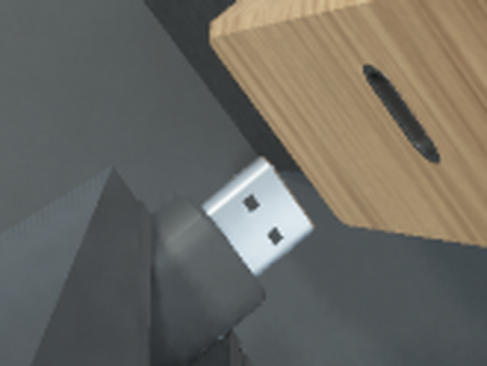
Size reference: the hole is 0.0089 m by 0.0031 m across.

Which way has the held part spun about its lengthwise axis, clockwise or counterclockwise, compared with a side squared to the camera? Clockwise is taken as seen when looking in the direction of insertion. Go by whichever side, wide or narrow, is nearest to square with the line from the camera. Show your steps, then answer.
Across its tip, its midline runs from (262, 154) to (314, 228)
Square to the camera, that would run from (257, 154) to (319, 229)
So it's rolled about 22° clockwise
Answer: clockwise
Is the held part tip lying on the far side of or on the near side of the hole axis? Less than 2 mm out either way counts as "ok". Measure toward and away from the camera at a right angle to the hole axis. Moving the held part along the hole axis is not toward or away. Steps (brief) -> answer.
Tip at (288, 192), hole at (402, 114)
Gap along the axis ≈ 11.0 mm
Pushed straight in, it lands at (385, 110)
Its miss has a component of 10.7 px to the far side
Scale that way ≈ 3.87 px/mm
Offset = 10.7 / 3.87 = 2.8 mm
Answer: far side
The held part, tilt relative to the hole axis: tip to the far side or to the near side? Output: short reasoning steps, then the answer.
Tip at (288, 192)
10 mm back along its center line: (197, 266)
If it were straight, that would be at (198, 267)
The difference has a component of 1.2 px to the far side
At about 1.9 px/mm, that's 1.2 / 1.9 = 0.6 mm
Its tail end leans asin(0.6 / 10) = 3° that way, so its tip points to the near side
Answer: near side
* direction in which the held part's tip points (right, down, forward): [0.77, -0.63, 0.04]
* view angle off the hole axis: 71°
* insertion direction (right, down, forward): [0.76, -0.64, 0.11]
